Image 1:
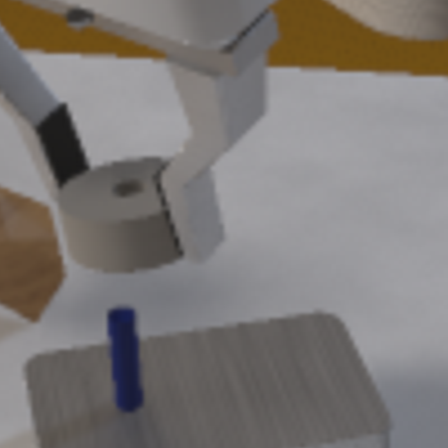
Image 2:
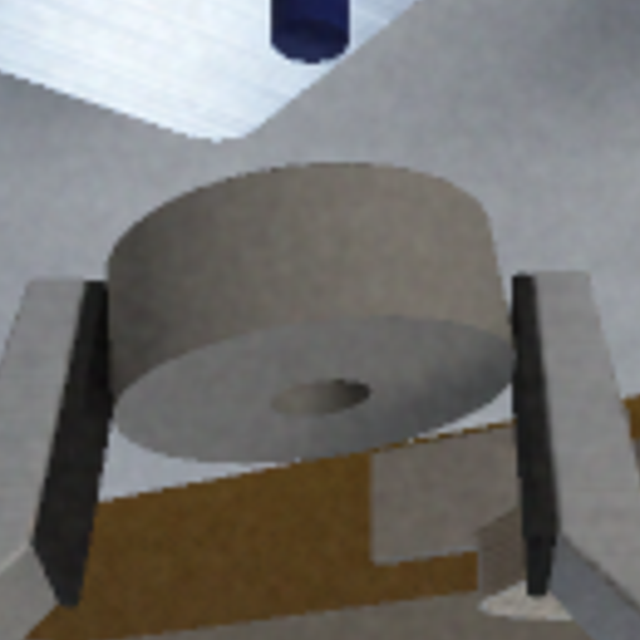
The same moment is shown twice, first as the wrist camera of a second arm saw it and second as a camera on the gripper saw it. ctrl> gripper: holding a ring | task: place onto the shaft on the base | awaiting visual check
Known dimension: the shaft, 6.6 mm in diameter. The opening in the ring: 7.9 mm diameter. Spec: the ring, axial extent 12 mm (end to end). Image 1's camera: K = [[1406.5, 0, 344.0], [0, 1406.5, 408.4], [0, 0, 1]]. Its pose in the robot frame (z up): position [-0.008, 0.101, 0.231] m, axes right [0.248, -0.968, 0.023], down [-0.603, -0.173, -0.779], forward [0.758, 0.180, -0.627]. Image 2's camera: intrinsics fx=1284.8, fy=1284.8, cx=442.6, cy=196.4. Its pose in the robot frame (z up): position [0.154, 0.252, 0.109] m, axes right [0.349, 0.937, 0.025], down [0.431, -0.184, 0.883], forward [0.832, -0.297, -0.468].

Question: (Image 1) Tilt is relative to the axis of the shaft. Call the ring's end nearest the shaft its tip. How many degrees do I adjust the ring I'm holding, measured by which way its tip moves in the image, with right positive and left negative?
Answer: -6°
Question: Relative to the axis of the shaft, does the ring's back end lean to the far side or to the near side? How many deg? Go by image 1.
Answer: 6 degrees to the far side
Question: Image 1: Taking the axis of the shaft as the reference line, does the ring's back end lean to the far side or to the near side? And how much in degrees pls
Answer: 6 degrees to the far side
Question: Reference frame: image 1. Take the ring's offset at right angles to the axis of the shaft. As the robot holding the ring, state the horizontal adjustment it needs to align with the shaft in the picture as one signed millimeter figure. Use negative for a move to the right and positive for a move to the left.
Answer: +5 mm
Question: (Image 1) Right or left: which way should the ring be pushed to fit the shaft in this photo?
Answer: It should be pushed to the left.
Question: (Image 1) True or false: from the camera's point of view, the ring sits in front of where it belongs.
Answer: False
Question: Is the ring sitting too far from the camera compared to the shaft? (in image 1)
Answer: Yes
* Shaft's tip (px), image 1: [121, 314]
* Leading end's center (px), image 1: [138, 239]
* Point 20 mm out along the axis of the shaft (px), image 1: [114, 239]
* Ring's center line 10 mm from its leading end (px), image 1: [131, 198]
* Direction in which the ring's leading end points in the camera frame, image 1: [0.09, 0.83, 0.56]
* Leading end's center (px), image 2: [302, 257]
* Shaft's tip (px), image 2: [309, 41]
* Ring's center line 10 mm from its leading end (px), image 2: [317, 370]
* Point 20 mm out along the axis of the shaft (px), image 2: [303, 255]
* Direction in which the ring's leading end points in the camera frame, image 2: [-0.16, -0.87, 0.46]
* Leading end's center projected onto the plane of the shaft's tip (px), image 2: [307, 85]
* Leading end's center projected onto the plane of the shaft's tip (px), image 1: [143, 302]
